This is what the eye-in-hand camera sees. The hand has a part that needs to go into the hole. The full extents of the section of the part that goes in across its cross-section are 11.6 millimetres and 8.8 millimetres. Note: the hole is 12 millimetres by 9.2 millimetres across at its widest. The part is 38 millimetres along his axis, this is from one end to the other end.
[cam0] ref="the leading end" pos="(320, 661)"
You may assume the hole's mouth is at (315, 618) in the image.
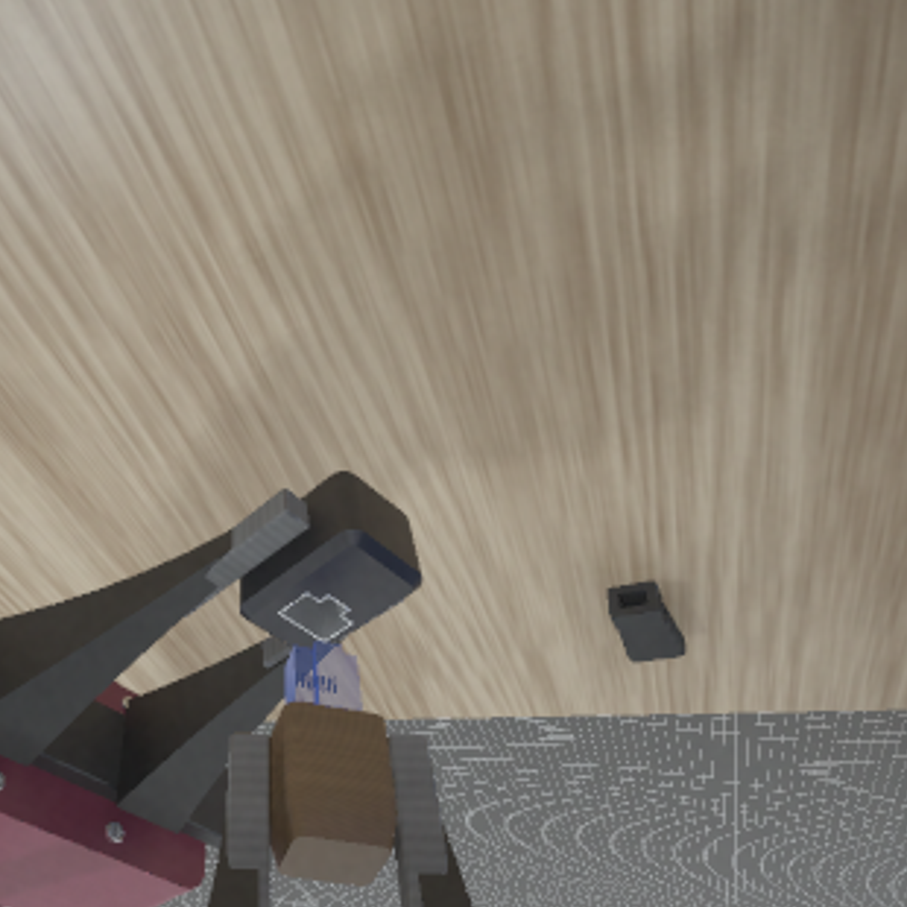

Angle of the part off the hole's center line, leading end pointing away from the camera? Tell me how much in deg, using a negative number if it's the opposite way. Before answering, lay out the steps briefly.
If it were straight, the part would be seen about 52° from end-on
It's seen about 50° from end-on
Its rear end leans 52 - 50 = 2° closer to the camera, so its leading end points farther from the camera
=> 2
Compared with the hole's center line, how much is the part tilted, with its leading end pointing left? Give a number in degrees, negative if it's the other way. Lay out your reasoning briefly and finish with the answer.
Leading end at (320, 661)
30 mm back along its center line: (330, 812)
If it were straight, that would be at (335, 816)
The difference has a component of 4.8 px left
At about 6.56 px/mm, that's 4.8 / 6.56 = 0.7 mm
Its rear end leans asin(0.7 / 30) = 1° that way, so its leading end points right
=> -1
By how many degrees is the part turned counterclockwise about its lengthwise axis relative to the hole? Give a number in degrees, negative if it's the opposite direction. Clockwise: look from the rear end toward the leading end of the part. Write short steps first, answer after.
Across its leading end, its midline runs from (289, 655) to (351, 666)
Matched to the hole, that would run from (297, 646) to (342, 675)
So it's rolled about 30° counterclockwise
=> 30
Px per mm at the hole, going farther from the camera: 3.5
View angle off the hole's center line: 49°
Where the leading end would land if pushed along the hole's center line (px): (316, 618)
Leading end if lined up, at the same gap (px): (320, 661)
